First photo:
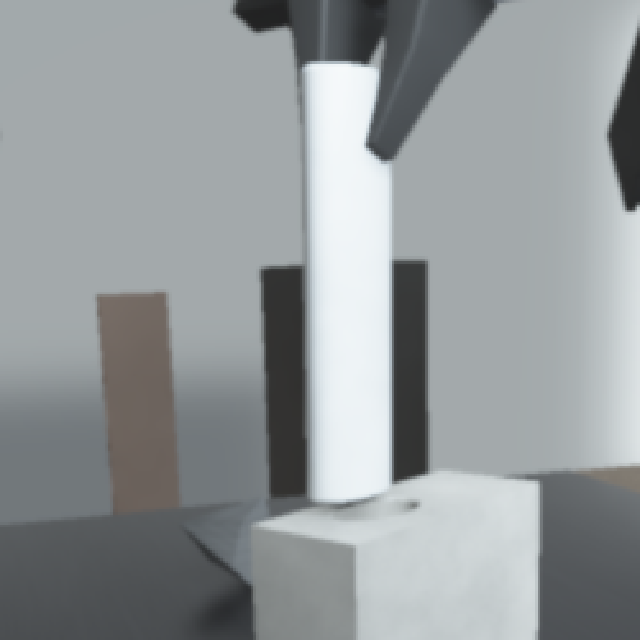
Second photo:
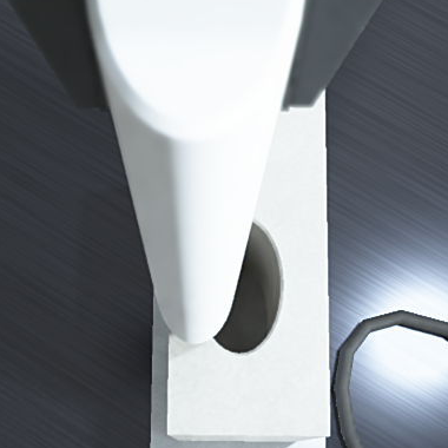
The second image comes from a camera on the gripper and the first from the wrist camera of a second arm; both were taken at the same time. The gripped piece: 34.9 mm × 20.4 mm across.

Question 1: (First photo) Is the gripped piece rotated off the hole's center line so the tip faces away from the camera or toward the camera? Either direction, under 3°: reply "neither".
neither
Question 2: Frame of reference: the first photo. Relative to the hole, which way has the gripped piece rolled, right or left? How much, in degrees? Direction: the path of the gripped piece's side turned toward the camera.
right, 1°
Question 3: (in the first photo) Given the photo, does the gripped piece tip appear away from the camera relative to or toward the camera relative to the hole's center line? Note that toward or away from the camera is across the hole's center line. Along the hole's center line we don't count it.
away
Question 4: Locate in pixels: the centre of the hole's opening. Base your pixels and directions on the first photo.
(375, 508)
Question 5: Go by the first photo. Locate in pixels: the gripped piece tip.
(349, 493)
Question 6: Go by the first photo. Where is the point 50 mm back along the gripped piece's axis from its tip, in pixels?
(348, 339)
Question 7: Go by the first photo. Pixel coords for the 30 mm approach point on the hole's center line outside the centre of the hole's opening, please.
(374, 415)
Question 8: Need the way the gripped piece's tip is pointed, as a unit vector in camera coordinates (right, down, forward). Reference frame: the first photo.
[0.02, 0.97, 0.23]
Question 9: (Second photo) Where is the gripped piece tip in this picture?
(194, 277)
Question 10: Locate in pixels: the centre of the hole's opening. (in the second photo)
(239, 284)
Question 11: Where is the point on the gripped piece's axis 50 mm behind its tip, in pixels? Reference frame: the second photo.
(194, 217)
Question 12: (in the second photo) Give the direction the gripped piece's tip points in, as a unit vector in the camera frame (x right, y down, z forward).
[0.00, 0.16, 0.99]
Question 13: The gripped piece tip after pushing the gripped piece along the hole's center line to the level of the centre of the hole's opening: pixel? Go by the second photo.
(194, 279)
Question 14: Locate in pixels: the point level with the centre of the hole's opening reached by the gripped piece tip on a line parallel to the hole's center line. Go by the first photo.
(349, 503)
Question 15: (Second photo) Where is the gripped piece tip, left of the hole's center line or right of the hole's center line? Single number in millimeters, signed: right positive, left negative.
-11.5
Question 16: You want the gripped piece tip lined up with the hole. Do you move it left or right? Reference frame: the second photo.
right
